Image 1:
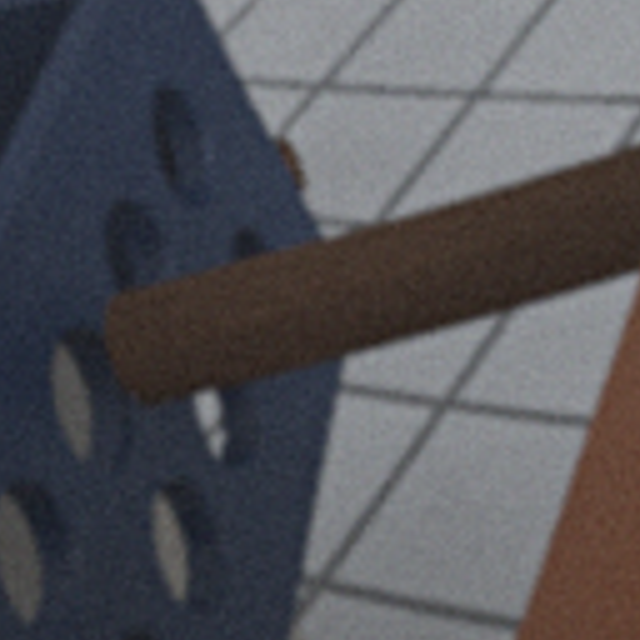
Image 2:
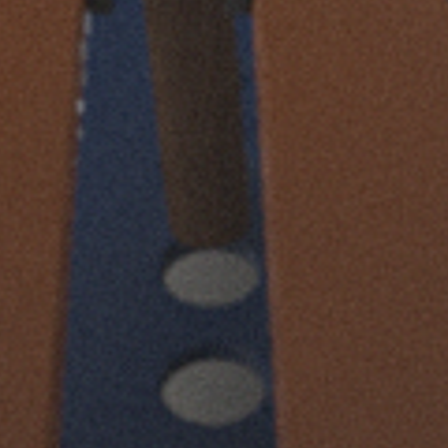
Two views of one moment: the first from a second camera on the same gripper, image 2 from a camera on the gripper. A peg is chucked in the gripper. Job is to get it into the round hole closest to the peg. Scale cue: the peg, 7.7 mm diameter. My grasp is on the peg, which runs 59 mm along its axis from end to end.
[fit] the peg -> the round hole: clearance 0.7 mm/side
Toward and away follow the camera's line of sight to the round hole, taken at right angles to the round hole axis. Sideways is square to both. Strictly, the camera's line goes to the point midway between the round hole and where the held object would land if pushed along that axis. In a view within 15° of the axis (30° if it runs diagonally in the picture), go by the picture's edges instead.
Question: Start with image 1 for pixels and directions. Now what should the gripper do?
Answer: Swing the peg's back end 4° down in the image, pivoting on its tip. Move the peg 2.7 mm down in the image and 3.5 mm towards the camera. Then slide it straight in.
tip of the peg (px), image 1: (135, 350)
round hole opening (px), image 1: (93, 398)
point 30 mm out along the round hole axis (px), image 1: (538, 317)
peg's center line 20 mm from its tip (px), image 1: (416, 275)
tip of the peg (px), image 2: (209, 221)
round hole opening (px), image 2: (210, 267)
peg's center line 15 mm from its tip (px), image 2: (198, 109)
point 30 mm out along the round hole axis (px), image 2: (202, 46)
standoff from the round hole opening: 1.9 mm
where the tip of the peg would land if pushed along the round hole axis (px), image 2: (210, 233)
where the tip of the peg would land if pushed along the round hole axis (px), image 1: (109, 354)
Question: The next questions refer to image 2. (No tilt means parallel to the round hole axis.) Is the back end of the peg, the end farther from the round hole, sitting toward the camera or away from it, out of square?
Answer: Away from it
